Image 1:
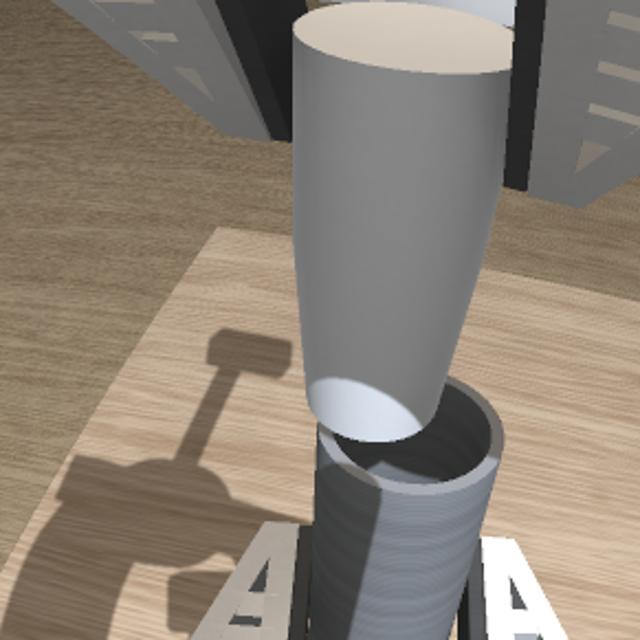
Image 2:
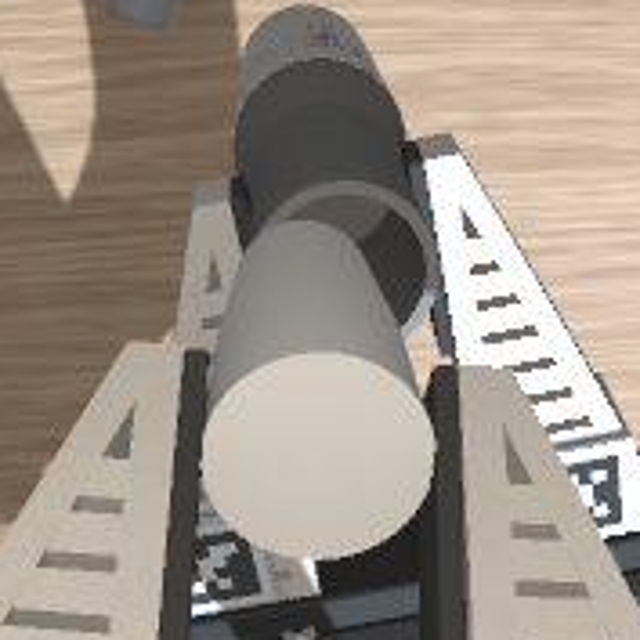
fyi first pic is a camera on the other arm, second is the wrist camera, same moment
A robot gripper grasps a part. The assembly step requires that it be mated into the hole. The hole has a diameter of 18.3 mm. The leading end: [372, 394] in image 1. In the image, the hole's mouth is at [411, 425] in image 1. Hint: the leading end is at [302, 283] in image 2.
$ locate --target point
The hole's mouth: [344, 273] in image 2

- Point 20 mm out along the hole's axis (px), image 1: [435, 274]
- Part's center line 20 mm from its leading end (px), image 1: [389, 241]
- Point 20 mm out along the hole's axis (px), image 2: [356, 335]
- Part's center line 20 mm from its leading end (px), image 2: [309, 357]
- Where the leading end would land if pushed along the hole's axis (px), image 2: [301, 274]
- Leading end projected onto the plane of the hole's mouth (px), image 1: [369, 416]
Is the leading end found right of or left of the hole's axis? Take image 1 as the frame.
Left
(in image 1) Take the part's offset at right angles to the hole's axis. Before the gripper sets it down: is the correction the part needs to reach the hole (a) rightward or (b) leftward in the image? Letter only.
a
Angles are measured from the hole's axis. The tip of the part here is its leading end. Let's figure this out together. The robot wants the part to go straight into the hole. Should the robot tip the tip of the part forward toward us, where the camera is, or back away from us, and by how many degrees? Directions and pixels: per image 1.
Forward toward us, 3 degrees.
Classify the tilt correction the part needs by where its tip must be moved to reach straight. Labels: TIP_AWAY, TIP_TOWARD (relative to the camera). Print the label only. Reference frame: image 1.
TIP_TOWARD
